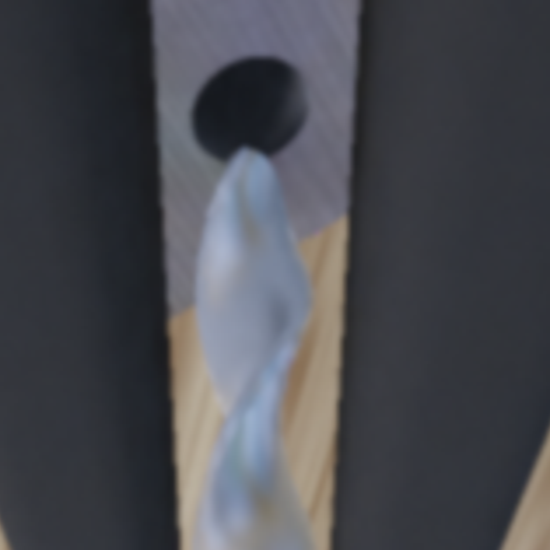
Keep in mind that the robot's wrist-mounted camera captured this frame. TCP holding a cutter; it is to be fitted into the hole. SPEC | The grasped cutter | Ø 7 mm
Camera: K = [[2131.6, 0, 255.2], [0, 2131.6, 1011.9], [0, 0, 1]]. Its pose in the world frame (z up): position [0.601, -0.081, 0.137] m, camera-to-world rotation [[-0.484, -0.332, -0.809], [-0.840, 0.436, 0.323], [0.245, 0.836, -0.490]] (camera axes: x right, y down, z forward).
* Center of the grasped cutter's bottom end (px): [255, 189]
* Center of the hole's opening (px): [250, 111]
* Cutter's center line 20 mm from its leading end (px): [255, 476]
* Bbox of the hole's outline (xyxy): [191, 55, 310, 164]
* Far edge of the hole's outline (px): [268, 158]
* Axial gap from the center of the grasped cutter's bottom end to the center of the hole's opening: 0.9 mm
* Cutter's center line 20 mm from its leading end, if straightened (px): [344, 424]
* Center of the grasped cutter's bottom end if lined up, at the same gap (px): [254, 121]
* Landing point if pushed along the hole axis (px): [251, 179]
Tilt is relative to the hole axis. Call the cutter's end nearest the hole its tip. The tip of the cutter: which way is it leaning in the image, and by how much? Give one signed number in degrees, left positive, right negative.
-17°
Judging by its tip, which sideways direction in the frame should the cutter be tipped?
Left
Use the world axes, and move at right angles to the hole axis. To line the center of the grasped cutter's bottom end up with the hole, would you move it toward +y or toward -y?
-y
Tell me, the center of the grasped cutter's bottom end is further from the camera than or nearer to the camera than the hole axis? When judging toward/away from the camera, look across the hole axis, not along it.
Further
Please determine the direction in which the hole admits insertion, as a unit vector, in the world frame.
[0.00, 0.00, -1.00]
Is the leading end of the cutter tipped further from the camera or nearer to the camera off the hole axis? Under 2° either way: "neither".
Nearer
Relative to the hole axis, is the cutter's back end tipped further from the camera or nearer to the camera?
Further
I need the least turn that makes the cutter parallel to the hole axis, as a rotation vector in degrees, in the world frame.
[18, 2, 0]
